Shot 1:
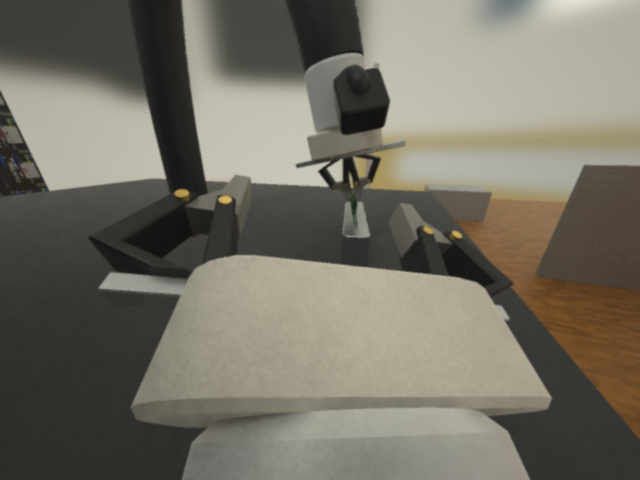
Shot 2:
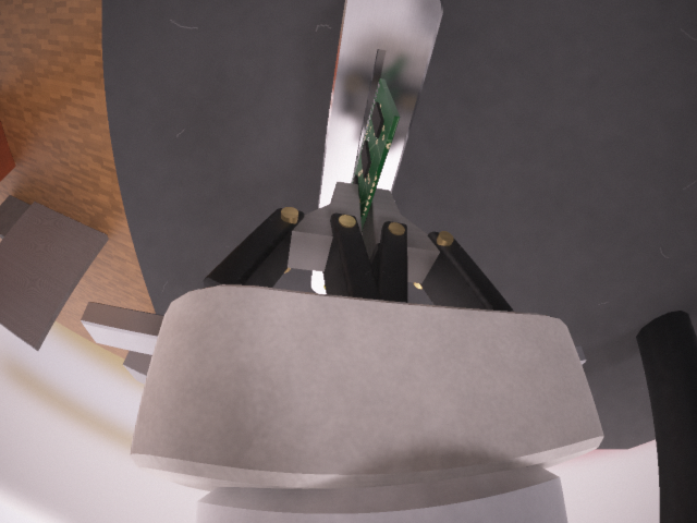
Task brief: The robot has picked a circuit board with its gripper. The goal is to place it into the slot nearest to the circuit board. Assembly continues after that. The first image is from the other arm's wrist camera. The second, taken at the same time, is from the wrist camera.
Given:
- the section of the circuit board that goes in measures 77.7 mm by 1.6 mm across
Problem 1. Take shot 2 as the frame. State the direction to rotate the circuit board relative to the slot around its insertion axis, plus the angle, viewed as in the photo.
counterclockwise, 4°

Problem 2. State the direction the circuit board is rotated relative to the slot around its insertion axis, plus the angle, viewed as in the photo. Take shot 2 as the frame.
clockwise, 4°

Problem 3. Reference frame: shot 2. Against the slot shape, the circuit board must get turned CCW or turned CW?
CCW

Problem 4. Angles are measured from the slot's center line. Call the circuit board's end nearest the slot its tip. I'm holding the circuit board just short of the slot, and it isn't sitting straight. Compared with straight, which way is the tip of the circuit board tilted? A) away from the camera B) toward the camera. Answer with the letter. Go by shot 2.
A

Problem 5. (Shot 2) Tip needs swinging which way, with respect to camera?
Toward the camera.

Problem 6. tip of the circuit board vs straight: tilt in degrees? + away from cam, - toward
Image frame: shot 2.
+4°

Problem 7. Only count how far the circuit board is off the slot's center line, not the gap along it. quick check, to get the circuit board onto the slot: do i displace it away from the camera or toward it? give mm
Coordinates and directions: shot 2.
toward the camera, 8.8 mm

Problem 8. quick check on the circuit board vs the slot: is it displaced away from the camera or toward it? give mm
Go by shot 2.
away from the camera, 8.8 mm

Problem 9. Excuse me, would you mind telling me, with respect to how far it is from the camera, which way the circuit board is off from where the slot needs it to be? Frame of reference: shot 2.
Too far from the camera

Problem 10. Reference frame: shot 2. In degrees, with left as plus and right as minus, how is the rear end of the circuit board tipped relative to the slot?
-11°
